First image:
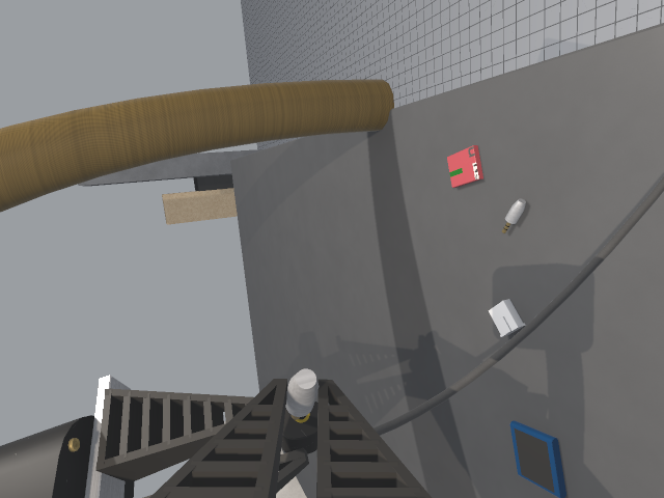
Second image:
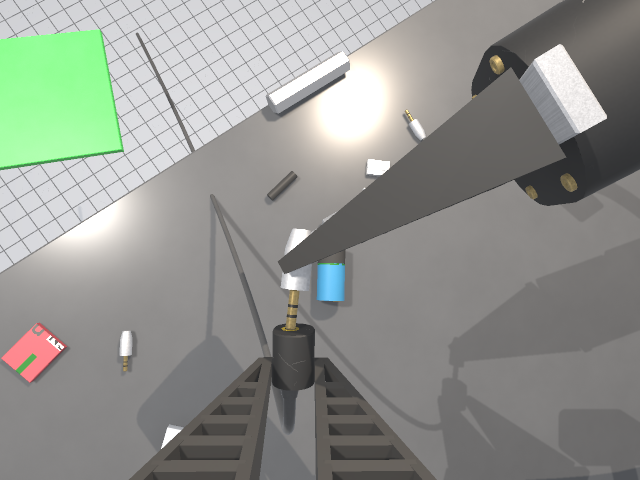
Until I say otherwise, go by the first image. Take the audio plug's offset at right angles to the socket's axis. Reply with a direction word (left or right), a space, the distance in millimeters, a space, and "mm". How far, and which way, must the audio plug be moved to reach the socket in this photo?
right 2.1 mm
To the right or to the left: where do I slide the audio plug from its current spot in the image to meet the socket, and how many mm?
To the right, 2.1 mm
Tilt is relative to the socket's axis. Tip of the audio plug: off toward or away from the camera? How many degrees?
Away, 4.8°
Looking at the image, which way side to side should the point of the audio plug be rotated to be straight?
Right
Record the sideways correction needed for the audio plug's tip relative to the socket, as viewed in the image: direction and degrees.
Right, 6.7°
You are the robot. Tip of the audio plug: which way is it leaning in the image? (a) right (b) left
b
